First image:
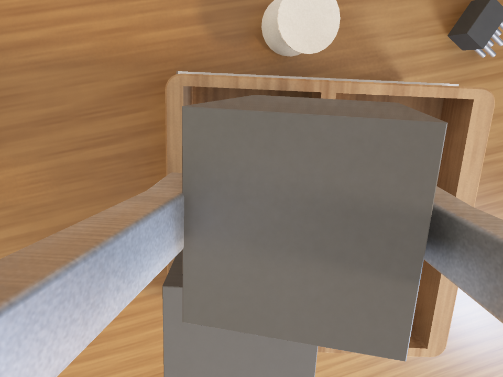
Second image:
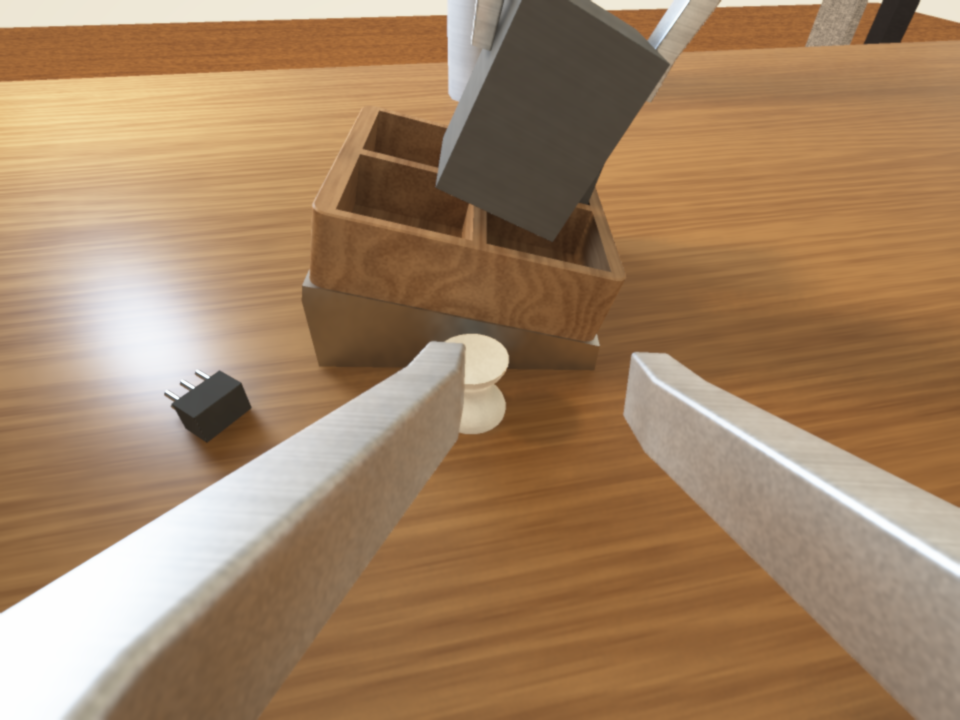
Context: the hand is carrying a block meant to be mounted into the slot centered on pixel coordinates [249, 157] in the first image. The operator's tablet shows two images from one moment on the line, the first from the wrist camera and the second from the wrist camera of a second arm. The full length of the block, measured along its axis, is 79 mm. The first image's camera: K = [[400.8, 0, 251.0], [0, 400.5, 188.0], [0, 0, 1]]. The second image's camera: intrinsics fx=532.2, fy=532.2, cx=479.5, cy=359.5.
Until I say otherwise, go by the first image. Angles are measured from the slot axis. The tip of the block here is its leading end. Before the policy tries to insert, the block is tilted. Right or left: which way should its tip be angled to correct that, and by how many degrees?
Left, 12 degrees

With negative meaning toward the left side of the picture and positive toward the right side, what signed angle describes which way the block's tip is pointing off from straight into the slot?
+12°

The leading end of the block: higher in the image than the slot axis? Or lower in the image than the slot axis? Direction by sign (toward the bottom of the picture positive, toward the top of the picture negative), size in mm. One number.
1.9

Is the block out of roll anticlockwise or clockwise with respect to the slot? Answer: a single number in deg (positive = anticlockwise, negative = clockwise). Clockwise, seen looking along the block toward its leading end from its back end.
0

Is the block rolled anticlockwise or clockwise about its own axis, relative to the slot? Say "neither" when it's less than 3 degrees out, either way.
neither
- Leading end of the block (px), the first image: (317, 167)
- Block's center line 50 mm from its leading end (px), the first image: (307, 201)
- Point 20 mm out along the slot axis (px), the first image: (248, 166)
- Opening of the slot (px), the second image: (544, 225)
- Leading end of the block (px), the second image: (494, 187)
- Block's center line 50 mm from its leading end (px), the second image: (551, 82)
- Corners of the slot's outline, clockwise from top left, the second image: (486, 185), (592, 211), (611, 272), (486, 243)
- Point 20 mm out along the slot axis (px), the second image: (558, 187)
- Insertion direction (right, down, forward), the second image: [-0.25, 0.71, 0.66]
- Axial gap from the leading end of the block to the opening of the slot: 12.5 mm
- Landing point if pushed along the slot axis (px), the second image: (488, 211)
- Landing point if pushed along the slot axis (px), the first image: (313, 161)

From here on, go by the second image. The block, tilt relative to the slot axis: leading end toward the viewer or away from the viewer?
Toward

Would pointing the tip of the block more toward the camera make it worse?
Yes
